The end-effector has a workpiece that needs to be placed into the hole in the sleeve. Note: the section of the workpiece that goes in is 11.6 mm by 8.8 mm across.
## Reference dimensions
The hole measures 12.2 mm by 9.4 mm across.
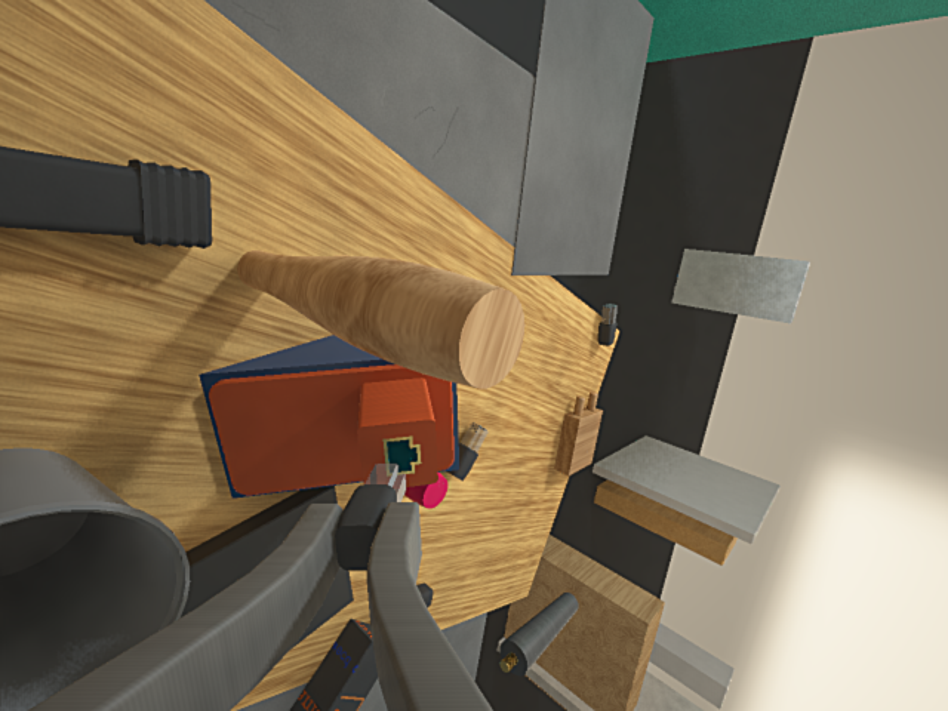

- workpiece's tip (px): x=387, y=480
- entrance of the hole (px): x=399, y=456
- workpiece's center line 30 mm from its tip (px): x=362, y=538
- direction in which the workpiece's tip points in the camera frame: [0.02, -0.20, 0.98]
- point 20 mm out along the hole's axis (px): x=402, y=497
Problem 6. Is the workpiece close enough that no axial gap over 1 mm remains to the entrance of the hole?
no
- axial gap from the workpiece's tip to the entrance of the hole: 7.6 mm
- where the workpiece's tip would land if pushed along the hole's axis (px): x=387, y=466
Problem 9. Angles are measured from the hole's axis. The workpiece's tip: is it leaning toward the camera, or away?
away
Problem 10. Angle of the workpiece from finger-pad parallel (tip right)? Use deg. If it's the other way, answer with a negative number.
0.0
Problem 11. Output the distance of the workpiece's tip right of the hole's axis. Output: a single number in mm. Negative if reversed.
-3.9
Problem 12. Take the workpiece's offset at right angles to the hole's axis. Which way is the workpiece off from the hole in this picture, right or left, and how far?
Left, 3.9 mm
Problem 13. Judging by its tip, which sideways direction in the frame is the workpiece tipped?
Right
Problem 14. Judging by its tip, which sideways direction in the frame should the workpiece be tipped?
Left
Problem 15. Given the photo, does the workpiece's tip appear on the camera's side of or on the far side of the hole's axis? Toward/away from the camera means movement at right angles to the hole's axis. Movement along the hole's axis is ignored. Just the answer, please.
far side
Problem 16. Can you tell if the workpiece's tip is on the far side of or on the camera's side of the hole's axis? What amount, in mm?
far side, 3.3 mm
